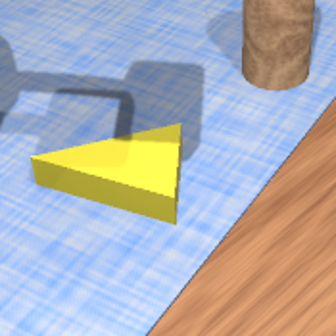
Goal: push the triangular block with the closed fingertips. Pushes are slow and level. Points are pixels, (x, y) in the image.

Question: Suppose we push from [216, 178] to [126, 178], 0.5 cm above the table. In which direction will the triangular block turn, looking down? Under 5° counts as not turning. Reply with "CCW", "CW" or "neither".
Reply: neither
